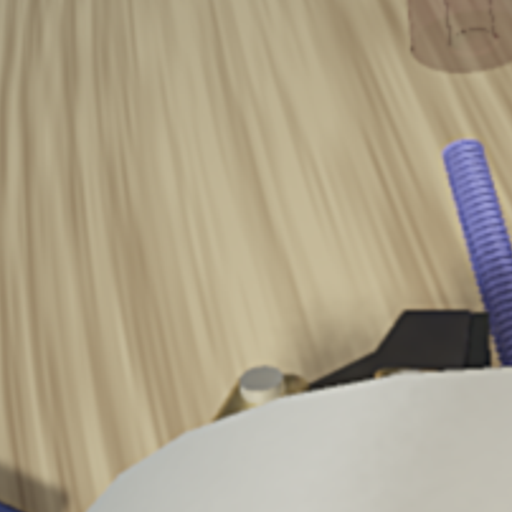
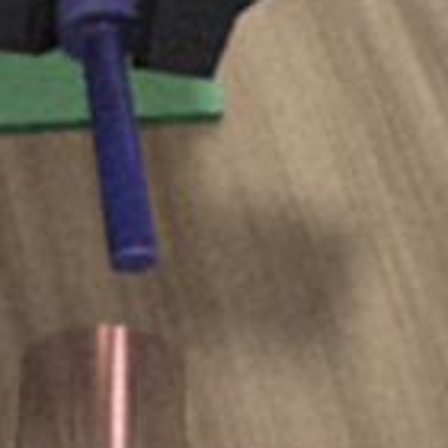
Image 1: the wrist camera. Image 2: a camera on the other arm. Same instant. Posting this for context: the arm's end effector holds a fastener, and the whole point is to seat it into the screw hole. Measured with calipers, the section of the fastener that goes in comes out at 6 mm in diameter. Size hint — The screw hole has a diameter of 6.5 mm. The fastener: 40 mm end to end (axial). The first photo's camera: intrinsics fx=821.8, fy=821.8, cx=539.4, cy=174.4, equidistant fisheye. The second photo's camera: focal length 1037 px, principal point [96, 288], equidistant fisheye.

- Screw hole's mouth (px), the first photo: [472, 43]
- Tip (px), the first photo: [461, 149]
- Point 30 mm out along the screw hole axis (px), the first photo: [500, 248]
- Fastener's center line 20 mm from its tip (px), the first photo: [500, 283]
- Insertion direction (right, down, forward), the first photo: [-0.15, -0.93, 0.34]
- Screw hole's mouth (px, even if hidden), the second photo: [103, 366]
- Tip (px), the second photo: [133, 263]
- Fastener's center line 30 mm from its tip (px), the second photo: [103, 61]
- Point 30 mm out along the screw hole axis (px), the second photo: [107, 150]
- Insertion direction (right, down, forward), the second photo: [-0.02, 0.85, -0.53]
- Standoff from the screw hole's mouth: 14.9 mm
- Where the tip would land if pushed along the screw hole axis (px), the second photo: [133, 377]
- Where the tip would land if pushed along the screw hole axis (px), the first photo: [450, 54]
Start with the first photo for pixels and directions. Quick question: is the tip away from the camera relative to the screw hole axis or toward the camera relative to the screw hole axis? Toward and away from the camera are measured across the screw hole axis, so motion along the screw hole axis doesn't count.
Away
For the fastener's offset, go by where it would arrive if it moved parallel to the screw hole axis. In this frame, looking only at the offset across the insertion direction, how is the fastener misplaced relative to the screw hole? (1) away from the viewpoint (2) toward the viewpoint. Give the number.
1
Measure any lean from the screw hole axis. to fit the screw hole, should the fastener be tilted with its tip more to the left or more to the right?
right
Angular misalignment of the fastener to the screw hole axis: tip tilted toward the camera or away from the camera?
Away
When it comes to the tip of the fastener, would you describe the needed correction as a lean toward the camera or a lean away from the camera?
Toward
